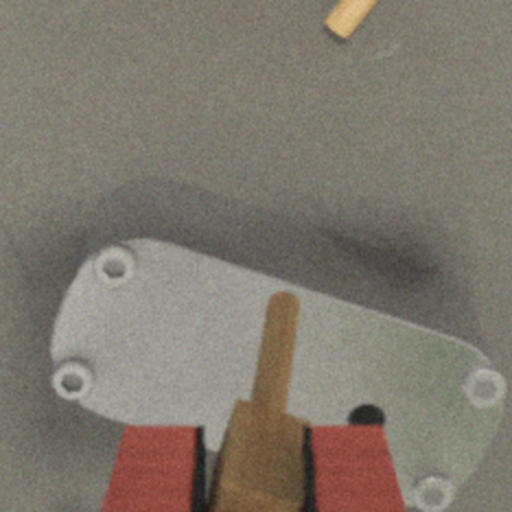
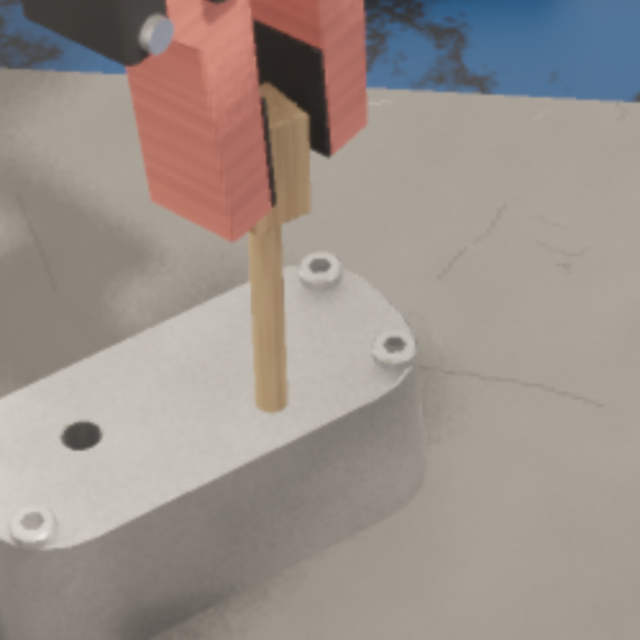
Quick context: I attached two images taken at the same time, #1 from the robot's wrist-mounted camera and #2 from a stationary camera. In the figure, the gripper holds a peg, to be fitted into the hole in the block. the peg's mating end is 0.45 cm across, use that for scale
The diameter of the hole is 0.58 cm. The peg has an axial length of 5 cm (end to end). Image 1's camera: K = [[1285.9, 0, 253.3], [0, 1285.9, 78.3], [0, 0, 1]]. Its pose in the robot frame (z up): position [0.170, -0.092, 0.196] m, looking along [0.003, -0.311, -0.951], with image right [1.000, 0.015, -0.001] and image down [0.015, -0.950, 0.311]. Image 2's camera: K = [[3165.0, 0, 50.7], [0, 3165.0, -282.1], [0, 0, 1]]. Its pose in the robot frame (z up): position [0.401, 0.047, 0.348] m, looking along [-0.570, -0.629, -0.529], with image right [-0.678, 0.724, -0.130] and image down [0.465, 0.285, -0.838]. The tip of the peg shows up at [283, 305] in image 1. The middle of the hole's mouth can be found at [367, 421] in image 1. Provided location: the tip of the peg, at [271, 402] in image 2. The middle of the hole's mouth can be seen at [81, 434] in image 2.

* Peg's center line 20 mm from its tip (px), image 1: [272, 380]
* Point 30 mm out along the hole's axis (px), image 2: [54, 276]
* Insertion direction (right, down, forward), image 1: [0.00, -0.31, 0.95]
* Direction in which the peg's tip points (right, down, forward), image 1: [0.09, -0.31, 0.95]
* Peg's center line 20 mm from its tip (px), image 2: [267, 287]
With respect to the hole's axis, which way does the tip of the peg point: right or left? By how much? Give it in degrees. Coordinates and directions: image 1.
Right, 5 degrees
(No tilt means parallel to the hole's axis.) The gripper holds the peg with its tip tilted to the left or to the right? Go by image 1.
The tip is tilted to the right.
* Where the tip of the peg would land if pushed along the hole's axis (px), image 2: [278, 452]
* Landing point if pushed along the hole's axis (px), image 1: [282, 273]
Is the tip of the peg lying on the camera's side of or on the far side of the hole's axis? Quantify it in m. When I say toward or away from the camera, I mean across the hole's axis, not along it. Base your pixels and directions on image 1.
Camera's side, 0.0265 m
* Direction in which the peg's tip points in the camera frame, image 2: [0.06, 0.88, 0.48]
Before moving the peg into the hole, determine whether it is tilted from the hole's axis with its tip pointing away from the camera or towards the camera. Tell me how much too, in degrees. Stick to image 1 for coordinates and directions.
Away, 1 degree
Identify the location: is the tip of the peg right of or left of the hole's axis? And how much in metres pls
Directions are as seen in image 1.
Left, 0.0105 m
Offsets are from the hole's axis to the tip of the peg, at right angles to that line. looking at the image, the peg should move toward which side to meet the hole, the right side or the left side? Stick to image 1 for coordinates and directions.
the right side
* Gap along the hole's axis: 0.0098 m
